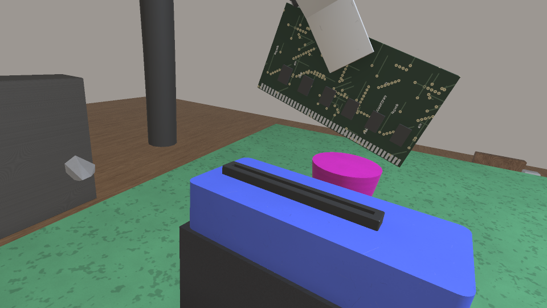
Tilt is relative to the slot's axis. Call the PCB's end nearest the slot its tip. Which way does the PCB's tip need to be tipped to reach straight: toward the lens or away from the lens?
Toward the lens, by 7°.

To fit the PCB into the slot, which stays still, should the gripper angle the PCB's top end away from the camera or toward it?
Angle the top end 7 degrees away from the camera.

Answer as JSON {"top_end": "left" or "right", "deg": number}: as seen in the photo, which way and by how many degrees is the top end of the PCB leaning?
{"top_end": "right", "deg": 16}

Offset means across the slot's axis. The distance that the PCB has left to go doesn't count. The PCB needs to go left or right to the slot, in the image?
Left

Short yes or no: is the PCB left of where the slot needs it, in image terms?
No

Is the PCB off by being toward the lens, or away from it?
Away from the lens, 3.2 mm.

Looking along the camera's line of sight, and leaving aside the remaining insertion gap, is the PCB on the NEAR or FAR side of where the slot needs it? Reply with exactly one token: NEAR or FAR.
FAR

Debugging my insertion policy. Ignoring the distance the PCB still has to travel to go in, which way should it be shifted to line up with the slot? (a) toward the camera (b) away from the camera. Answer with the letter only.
a
